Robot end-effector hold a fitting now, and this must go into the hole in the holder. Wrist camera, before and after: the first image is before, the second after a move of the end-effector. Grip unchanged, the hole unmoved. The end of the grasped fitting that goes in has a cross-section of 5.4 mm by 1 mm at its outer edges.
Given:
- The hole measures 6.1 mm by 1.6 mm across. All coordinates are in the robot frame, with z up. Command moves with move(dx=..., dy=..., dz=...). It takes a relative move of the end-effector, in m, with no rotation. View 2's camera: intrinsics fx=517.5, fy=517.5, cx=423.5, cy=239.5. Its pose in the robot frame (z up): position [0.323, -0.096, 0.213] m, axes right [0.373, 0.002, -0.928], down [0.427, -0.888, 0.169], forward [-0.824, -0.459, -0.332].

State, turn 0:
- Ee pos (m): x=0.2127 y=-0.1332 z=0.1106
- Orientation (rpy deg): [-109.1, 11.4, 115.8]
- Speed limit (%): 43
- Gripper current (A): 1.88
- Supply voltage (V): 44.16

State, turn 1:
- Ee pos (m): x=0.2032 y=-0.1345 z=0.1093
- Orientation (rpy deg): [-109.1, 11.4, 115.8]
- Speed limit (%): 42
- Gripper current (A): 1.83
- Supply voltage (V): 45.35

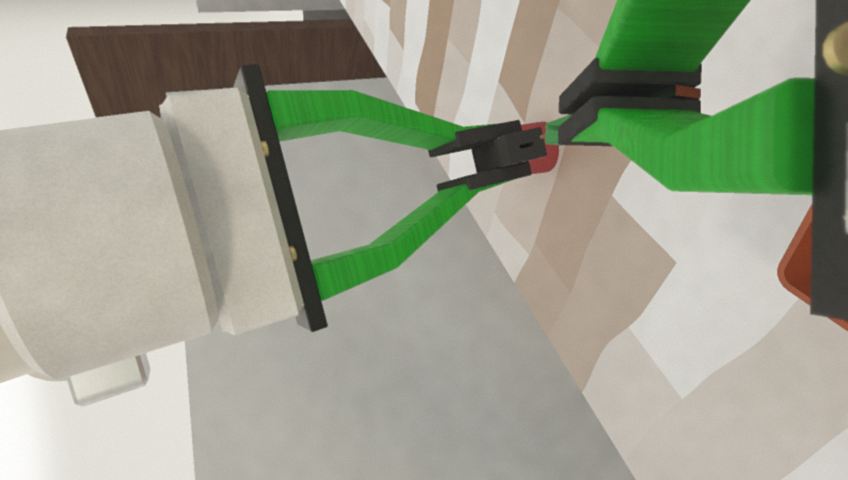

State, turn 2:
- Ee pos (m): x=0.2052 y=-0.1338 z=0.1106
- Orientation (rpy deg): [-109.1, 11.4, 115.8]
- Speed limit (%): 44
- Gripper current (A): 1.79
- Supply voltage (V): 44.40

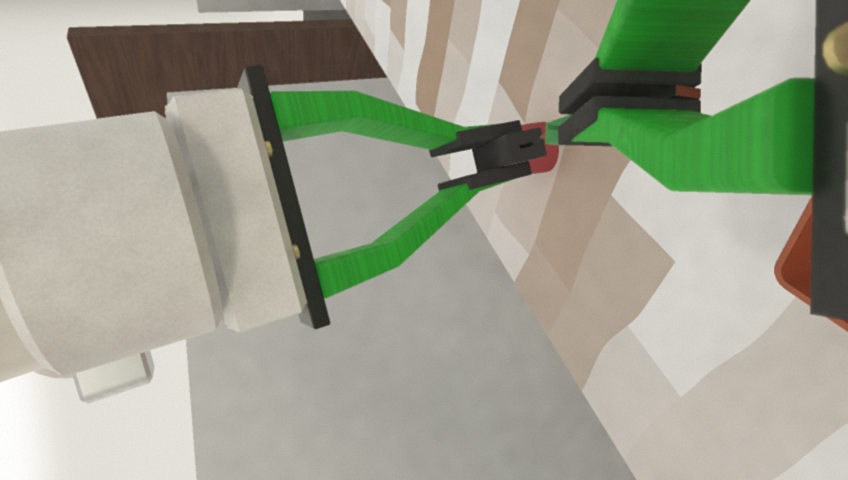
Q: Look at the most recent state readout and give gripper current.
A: 1.79 A
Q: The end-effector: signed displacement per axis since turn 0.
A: x=-0.0075 y=-0.0006 z=0.0000
